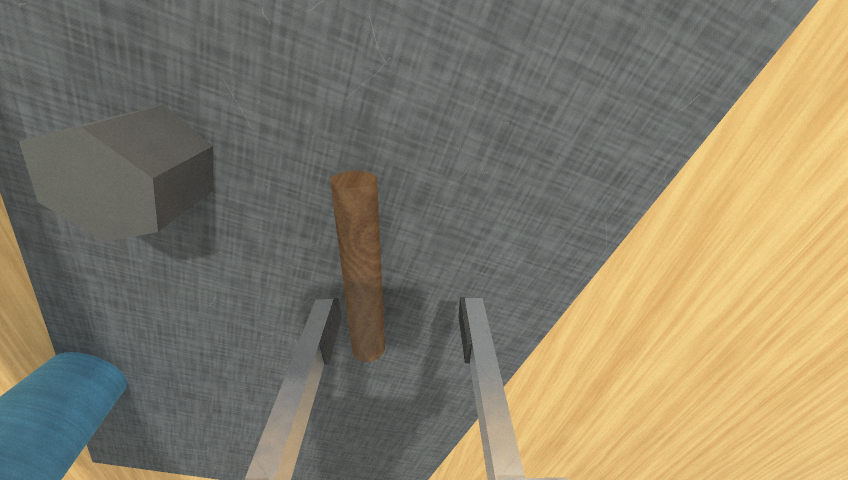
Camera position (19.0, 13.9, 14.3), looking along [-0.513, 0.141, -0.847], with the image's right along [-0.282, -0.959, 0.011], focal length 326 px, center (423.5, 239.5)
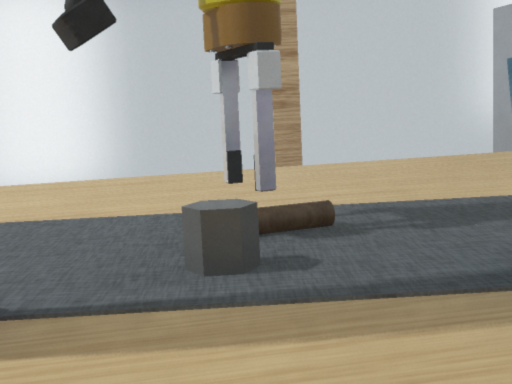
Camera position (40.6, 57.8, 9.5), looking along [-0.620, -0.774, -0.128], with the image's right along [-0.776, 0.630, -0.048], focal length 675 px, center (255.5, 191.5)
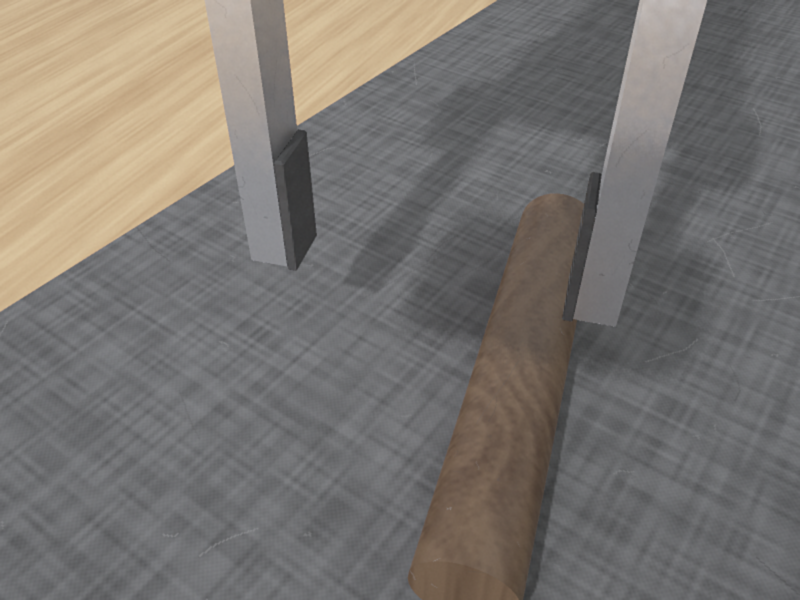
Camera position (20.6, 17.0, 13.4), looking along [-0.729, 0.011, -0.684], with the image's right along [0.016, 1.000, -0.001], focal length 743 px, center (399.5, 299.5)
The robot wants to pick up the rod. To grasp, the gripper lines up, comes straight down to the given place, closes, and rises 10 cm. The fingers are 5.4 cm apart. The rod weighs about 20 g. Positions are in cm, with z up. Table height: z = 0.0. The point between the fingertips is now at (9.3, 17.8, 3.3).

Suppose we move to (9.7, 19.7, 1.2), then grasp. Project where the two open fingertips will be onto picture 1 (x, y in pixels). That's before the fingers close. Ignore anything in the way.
(311, 279) and (416, 278)

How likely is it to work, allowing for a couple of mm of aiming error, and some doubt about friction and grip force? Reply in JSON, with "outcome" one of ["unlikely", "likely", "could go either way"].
{"outcome": "could go either way"}

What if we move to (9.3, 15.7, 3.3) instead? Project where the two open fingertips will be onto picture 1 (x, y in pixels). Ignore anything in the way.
(384, 297) and (504, 296)

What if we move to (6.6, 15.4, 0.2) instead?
(410, 292) and (505, 291)

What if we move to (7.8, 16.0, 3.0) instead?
(387, 315) and (500, 314)
